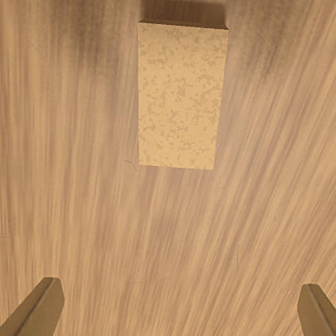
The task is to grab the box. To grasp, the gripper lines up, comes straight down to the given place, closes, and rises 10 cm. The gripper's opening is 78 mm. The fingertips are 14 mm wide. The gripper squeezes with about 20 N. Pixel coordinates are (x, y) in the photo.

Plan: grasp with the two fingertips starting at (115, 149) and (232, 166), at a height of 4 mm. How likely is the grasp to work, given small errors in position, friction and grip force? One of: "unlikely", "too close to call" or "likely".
too close to call
